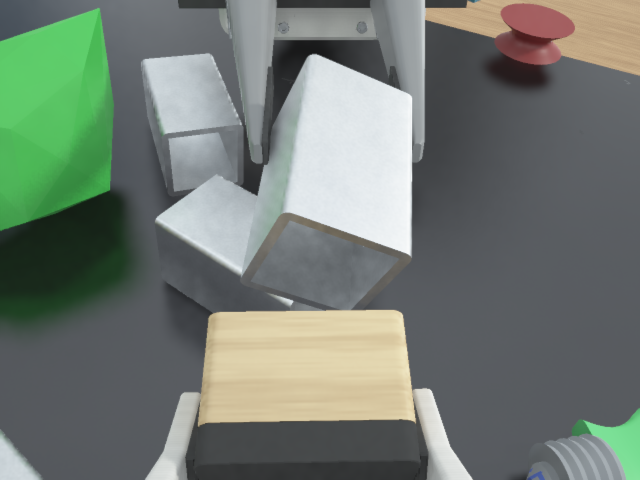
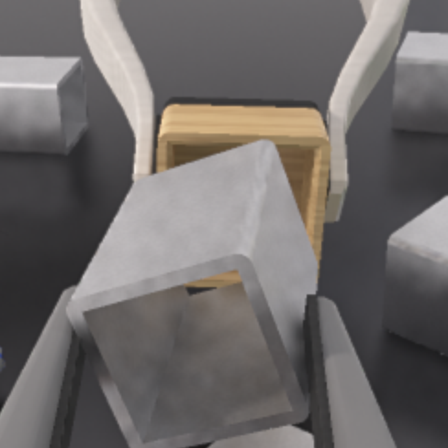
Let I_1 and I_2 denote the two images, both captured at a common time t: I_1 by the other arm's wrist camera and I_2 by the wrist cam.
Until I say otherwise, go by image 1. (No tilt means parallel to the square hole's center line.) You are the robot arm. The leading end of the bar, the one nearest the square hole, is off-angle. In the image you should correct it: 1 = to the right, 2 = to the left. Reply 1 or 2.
1
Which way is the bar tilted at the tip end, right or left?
Left
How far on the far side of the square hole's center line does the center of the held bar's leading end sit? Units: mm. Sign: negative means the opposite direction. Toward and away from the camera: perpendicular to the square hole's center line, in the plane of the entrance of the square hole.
-5
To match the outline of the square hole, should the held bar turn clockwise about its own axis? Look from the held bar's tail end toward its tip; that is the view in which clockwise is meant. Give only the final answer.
Yes
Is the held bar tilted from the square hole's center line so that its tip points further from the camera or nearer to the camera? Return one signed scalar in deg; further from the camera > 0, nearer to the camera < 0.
-0.5
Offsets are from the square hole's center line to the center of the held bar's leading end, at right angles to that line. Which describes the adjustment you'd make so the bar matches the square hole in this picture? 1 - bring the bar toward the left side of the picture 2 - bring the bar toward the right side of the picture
1
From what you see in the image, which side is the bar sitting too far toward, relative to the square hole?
The right
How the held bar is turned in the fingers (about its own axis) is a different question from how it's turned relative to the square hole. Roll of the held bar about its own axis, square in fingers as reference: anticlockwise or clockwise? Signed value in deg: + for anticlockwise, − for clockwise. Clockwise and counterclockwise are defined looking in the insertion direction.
+22.8
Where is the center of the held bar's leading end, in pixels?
(321, 270)
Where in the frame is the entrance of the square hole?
(306, 356)
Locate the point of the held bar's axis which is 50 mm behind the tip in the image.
(338, 120)
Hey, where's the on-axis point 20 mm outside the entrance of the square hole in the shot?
(305, 277)
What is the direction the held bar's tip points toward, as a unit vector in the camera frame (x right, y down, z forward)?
[-0.09, 0.78, -0.61]
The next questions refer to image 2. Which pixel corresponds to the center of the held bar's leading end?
(224, 226)
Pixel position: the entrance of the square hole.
(239, 214)
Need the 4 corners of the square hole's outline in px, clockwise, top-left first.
(172, 146), (315, 150), (303, 278), (168, 273)
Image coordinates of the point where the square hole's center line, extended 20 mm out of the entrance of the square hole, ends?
(241, 252)
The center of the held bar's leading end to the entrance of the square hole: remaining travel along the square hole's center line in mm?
19 mm
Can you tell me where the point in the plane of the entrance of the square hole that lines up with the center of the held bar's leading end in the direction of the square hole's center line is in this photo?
(224, 193)
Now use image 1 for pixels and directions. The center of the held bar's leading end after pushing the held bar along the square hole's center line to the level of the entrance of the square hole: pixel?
(323, 345)
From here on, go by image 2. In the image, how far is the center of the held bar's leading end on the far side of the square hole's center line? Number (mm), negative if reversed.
-5
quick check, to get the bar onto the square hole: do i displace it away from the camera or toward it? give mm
away from the camera, 5 mm
